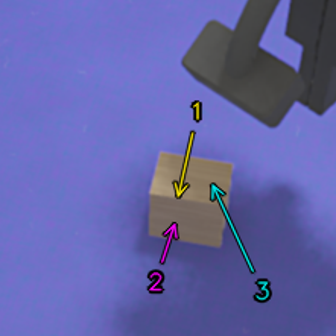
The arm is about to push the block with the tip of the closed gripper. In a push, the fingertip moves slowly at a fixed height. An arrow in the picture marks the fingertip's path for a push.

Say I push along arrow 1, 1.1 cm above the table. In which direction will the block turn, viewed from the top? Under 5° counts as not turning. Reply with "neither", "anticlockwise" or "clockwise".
anticlockwise
